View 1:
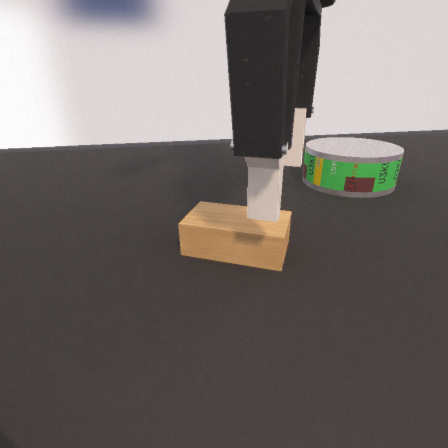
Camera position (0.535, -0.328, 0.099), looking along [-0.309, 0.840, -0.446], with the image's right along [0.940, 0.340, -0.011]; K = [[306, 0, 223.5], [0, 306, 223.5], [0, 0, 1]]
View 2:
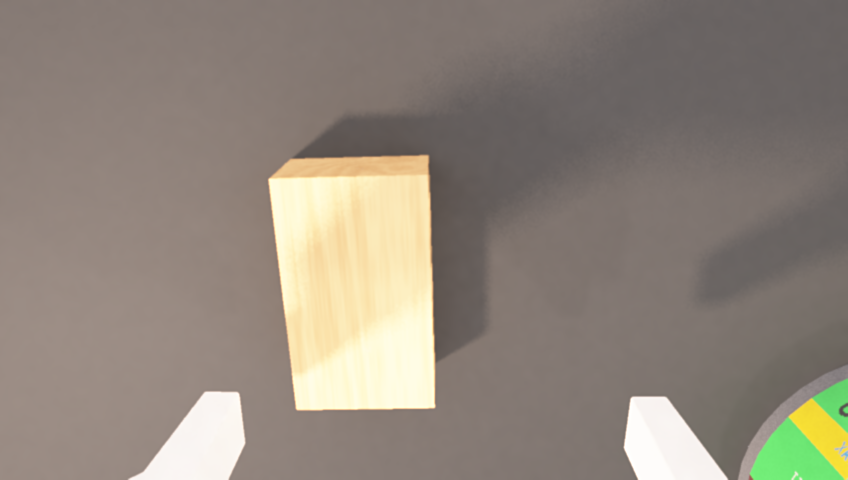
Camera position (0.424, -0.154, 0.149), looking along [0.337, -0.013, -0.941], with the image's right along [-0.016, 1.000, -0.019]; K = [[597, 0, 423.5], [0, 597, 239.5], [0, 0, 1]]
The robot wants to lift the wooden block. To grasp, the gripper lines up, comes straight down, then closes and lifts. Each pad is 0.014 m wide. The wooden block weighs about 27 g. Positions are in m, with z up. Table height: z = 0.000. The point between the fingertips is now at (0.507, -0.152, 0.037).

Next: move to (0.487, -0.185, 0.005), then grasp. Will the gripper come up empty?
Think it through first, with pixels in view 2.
Open fingertips: (151, 274) and (476, 276)
Their height above the table: 0.005 m
Way in: clear.
The fingers overlap it by 0.016 m from their tips.
Width at the pads: 0.034 m
Once gripped, the pads press on it head-on.
Weight: about 27 g
Center of mass: (362, 283), 0.001 m horizontally from the middle of where it's gripped
The pads can hold that.
Answer: No.
